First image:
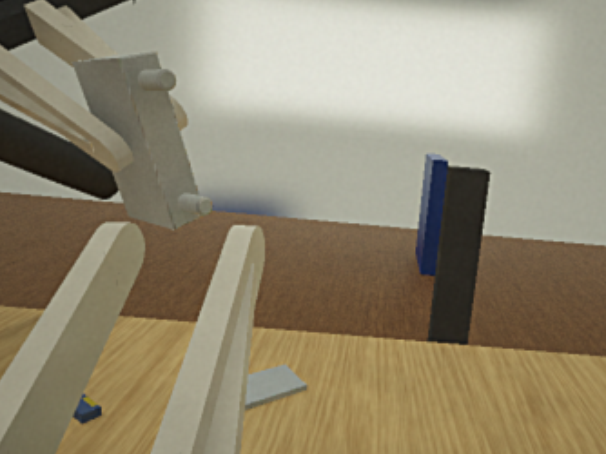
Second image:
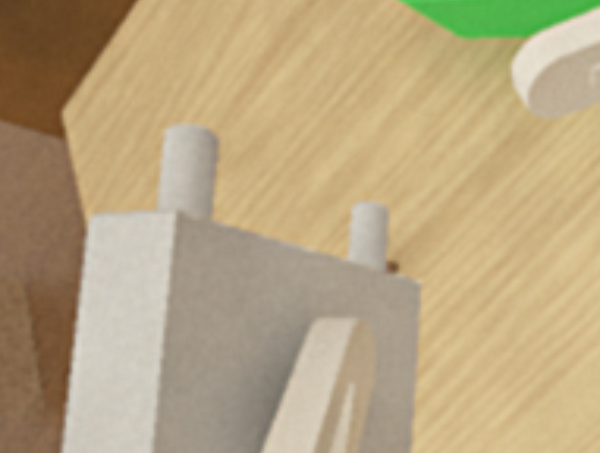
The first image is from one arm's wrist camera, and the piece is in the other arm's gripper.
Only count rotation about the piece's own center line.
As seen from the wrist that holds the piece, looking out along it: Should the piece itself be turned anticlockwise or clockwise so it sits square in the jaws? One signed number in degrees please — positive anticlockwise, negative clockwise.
-15.0
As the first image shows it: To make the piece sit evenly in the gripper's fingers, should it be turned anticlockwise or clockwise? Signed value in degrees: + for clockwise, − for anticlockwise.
-15.0
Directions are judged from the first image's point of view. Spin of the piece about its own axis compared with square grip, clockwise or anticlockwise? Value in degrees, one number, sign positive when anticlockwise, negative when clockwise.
-15.0
